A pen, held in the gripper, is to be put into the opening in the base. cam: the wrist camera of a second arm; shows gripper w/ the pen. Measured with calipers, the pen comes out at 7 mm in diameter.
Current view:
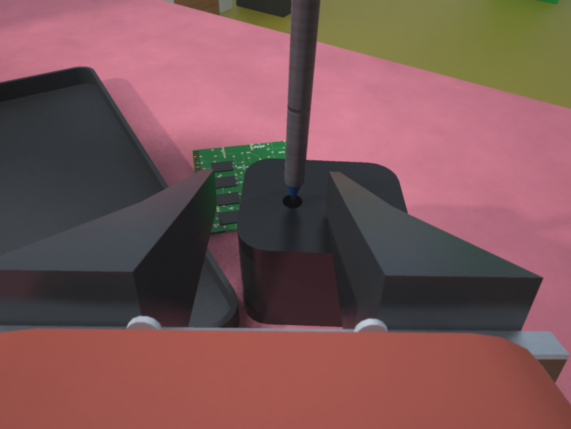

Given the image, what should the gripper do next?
It's lined up and straight, so guide it straight in.
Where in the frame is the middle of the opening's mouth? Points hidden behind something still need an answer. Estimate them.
(292, 201)
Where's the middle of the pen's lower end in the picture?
(293, 201)
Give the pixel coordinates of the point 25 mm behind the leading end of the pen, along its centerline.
(296, 145)
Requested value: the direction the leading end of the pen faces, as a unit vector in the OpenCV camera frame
[-0.04, 0.69, 0.73]
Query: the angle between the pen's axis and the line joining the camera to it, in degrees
46
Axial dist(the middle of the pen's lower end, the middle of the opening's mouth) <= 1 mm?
Yes
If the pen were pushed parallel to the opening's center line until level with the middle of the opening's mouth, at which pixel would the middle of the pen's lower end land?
(293, 201)
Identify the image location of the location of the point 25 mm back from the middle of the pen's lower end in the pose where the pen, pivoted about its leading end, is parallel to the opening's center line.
(296, 145)
